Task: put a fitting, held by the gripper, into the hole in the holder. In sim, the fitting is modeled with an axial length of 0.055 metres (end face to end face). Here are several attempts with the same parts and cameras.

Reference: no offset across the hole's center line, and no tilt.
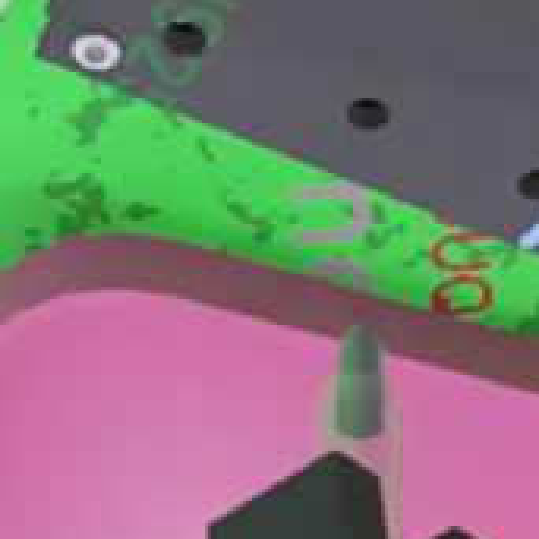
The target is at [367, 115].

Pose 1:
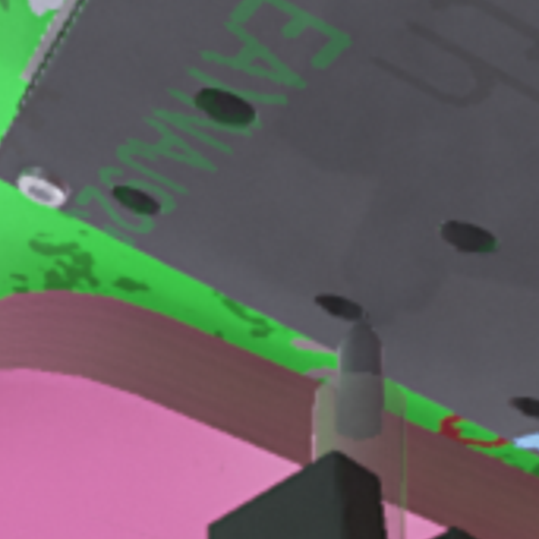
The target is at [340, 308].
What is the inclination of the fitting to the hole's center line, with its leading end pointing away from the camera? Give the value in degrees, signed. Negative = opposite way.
+15
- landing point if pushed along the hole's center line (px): [363, 324]

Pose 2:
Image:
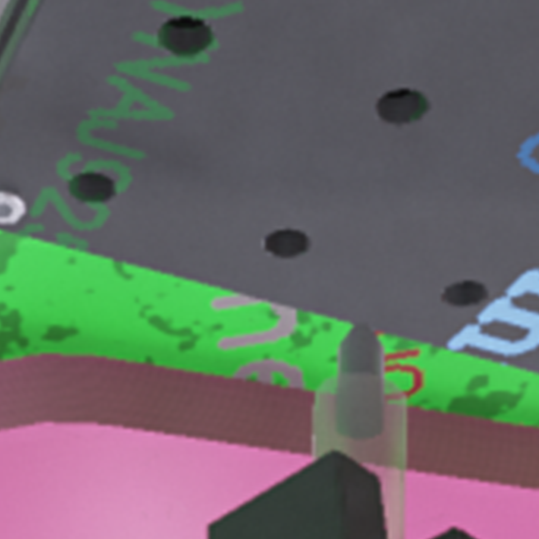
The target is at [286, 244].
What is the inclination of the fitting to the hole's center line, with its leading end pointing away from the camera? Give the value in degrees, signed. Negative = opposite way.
+3
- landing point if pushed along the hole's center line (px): [351, 208]

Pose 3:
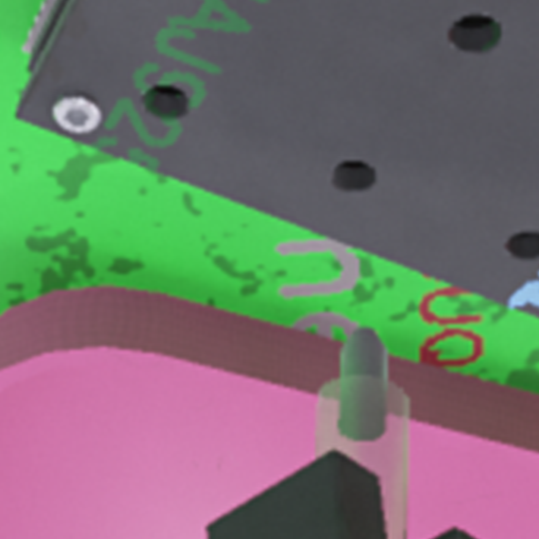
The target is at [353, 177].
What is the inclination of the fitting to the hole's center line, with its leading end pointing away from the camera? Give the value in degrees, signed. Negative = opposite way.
+1
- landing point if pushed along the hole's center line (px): [369, 164]

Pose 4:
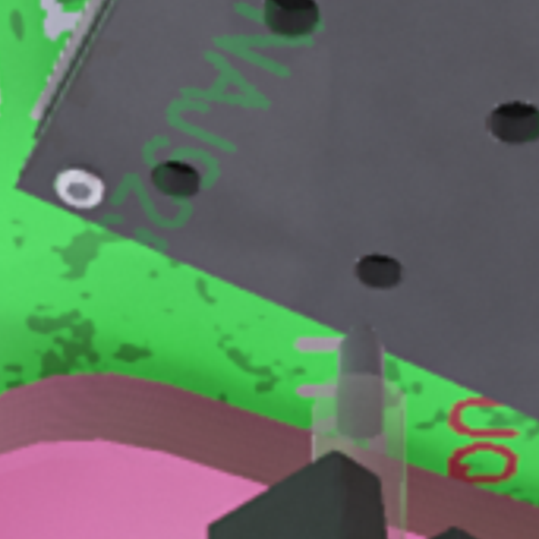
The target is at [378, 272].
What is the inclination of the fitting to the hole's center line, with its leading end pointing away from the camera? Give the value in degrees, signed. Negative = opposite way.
-3
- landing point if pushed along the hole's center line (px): [367, 277]

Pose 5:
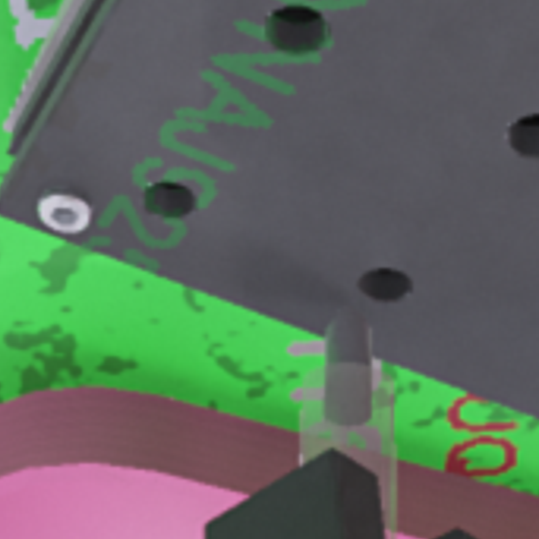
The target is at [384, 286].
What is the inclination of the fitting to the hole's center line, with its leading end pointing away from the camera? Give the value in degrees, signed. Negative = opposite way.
-5
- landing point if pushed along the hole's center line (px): [349, 301]

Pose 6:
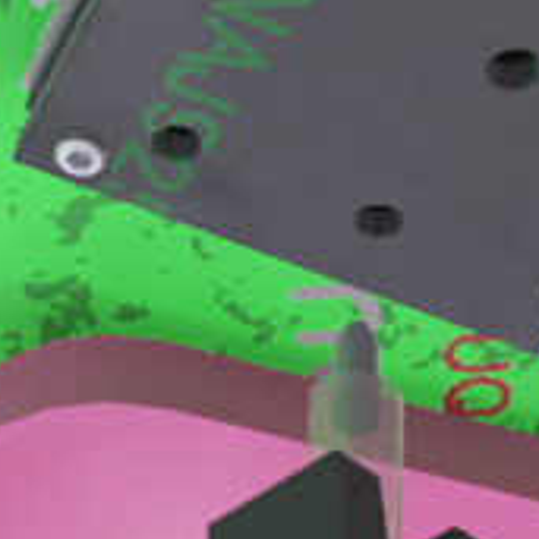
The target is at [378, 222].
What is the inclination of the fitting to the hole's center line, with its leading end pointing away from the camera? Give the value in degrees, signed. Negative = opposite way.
-1
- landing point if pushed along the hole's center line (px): [358, 234]

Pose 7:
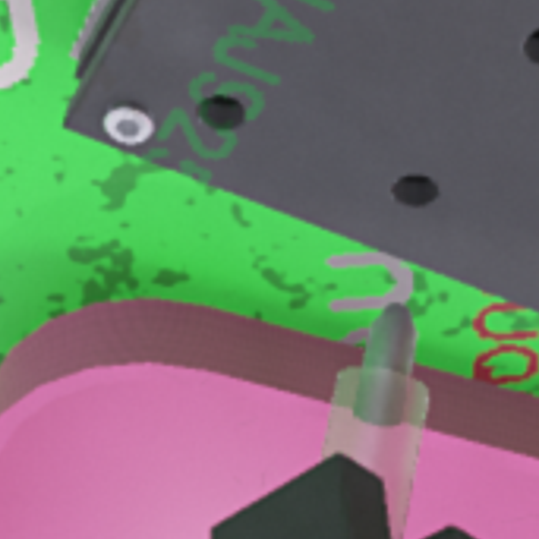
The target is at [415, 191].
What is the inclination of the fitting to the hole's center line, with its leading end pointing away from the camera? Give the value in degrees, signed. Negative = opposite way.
-11
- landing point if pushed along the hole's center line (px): [401, 161]
